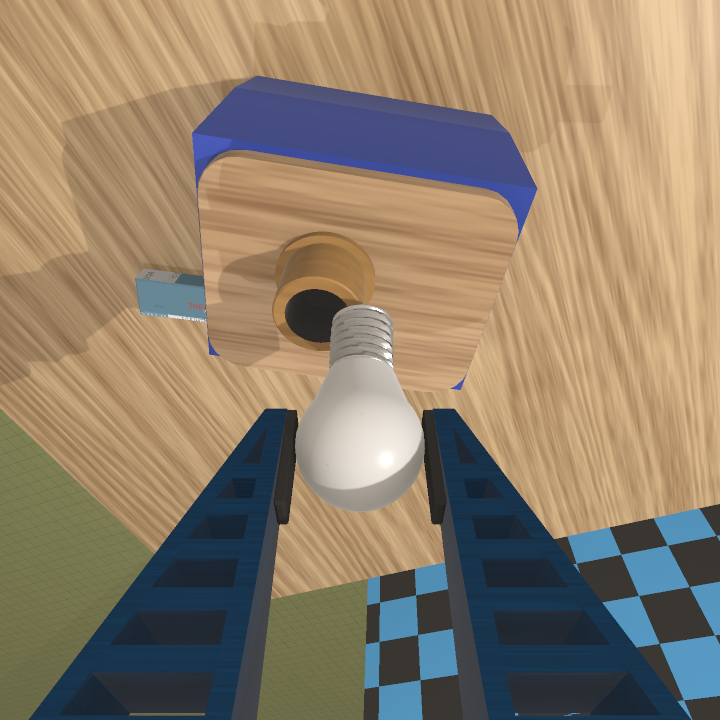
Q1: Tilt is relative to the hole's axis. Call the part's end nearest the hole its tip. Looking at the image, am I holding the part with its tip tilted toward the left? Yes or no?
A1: Yes

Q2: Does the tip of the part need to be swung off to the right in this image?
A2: Yes.

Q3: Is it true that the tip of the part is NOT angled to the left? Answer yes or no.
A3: no

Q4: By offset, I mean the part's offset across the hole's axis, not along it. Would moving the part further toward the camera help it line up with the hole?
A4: No

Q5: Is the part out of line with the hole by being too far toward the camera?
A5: Yes

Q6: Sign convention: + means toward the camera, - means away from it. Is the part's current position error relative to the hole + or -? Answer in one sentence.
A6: The error is +.

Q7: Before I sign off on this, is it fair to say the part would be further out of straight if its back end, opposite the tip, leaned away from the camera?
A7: Yes

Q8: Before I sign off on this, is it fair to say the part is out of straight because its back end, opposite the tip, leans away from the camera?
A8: Yes

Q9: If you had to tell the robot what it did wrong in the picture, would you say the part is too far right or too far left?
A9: I'd say it's too far right.

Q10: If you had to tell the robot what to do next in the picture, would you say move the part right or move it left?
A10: I'd say move it left.

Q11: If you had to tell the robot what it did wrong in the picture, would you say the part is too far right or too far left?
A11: I'd say it's too far right.
